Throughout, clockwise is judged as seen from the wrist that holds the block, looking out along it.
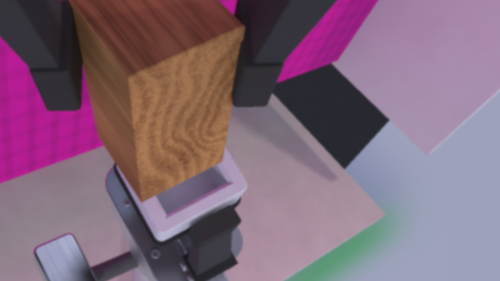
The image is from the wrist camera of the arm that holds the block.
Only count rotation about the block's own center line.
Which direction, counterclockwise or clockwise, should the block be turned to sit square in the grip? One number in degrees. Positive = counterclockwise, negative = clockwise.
-29
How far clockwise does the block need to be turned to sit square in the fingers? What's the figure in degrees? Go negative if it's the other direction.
+29
